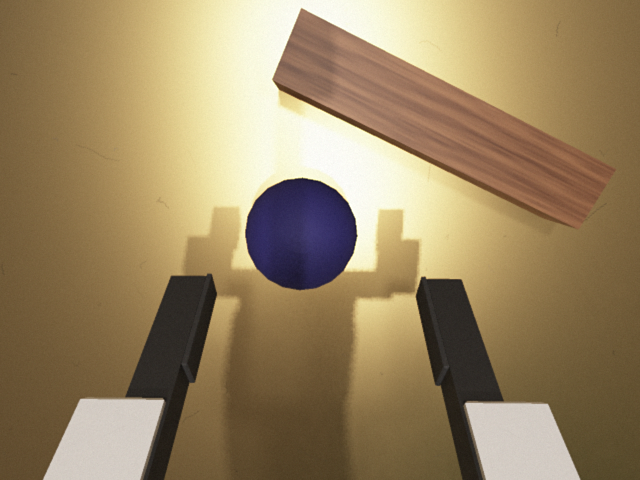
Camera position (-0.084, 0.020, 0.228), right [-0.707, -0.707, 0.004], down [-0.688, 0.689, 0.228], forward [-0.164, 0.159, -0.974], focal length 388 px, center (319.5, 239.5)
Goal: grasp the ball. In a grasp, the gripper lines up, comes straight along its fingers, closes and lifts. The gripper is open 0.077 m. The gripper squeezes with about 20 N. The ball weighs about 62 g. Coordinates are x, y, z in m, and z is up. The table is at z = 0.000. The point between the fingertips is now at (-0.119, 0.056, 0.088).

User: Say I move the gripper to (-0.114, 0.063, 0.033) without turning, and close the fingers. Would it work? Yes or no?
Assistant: Yes
